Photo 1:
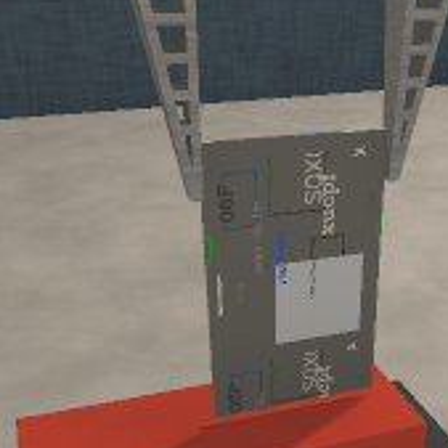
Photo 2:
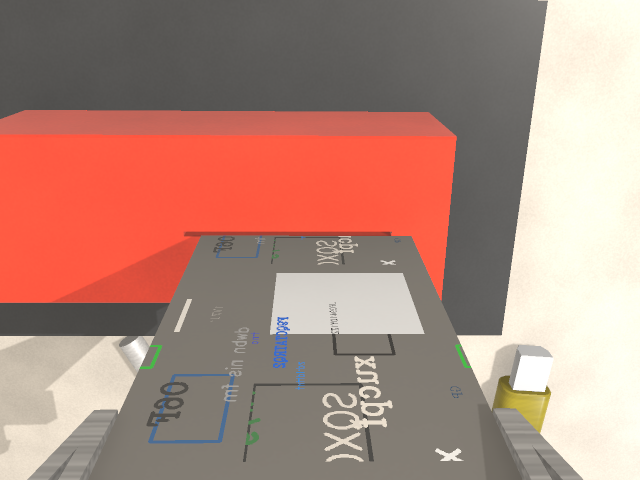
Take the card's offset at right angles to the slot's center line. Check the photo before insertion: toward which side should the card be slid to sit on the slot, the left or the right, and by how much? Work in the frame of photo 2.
The left, 5 mm

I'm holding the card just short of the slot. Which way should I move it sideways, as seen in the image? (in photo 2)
Left.

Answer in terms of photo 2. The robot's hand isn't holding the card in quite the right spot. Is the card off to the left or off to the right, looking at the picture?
It's off to the right.
